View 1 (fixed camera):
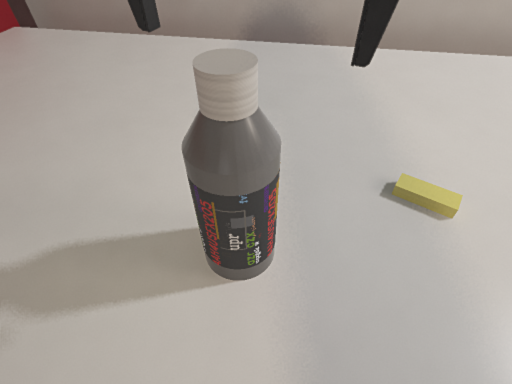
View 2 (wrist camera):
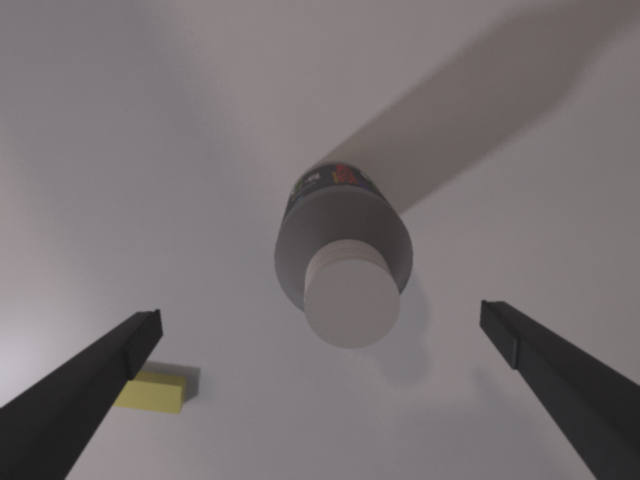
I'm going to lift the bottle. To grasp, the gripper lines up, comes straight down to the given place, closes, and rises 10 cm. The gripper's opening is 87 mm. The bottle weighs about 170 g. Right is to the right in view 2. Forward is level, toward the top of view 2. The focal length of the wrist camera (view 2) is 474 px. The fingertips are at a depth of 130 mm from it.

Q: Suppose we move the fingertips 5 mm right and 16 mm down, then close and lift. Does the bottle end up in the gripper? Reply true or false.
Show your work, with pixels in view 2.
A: Open fingertips: (193, 297) and (477, 289)
Their height above the table: 132 mm
Way in: clear.
The fingers overlap it by 8 mm from their tips.
Width at the pads: 27 mm
Once gripped, the pads press on it head-on.
Weight: about 170 g
Center of mass: (338, 233), 2 mm horizontally from the middle of where it's gripped
The pads can hold that.
Answer: true

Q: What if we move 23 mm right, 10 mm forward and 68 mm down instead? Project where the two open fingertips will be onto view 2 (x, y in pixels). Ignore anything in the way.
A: (268, 226) and (482, 220)

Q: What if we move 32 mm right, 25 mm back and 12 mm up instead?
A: (279, 426) and (607, 417)
